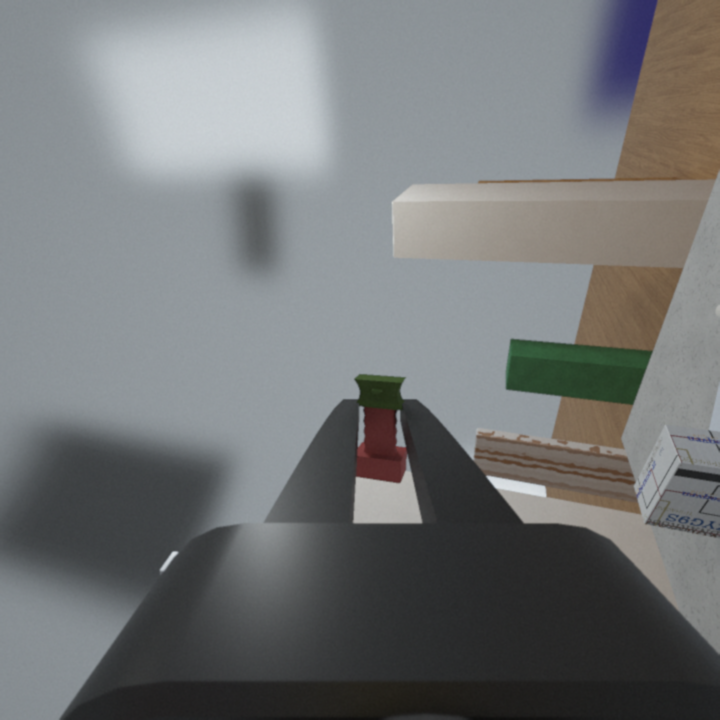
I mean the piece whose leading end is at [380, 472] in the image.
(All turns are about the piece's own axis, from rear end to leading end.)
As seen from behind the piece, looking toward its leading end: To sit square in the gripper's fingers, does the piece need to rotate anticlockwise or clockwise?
anticlockwise

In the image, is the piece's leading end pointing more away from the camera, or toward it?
away
